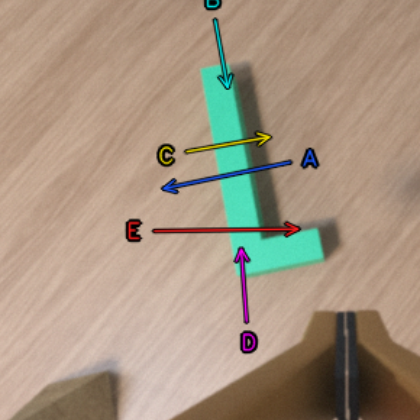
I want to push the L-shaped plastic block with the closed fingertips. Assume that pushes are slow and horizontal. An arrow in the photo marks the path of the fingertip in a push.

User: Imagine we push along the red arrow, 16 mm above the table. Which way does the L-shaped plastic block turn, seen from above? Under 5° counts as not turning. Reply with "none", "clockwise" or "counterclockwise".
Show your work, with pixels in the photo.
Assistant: The push goes from (154, 231) to (297, 229).
In the photo, it goes mostly right.
The center of mass is at (248, 187).
The push's line passes below the center of mass.
Pushing right, below the center of mass, turns it counterclockwise.
Answer: counterclockwise
